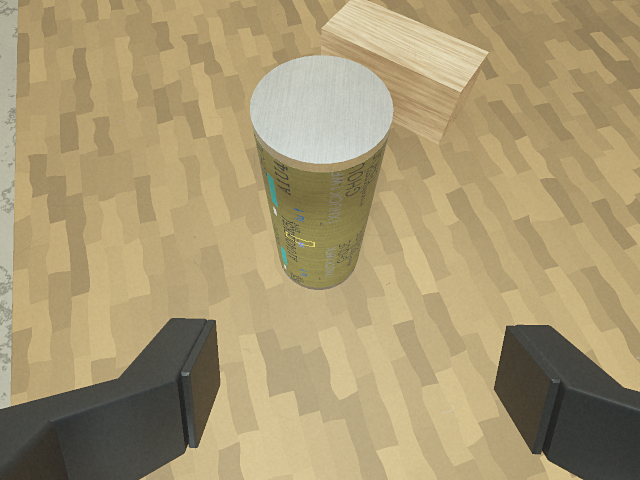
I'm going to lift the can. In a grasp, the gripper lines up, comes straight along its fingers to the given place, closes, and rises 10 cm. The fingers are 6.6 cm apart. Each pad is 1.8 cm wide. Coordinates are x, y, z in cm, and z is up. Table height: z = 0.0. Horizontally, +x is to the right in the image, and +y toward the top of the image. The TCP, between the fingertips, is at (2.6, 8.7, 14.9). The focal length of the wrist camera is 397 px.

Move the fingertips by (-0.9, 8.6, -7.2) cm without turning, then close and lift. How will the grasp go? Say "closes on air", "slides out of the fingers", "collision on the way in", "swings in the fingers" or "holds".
holds

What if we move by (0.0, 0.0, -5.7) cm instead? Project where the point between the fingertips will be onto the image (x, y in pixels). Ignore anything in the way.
(343, 382)

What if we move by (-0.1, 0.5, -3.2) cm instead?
(344, 355)
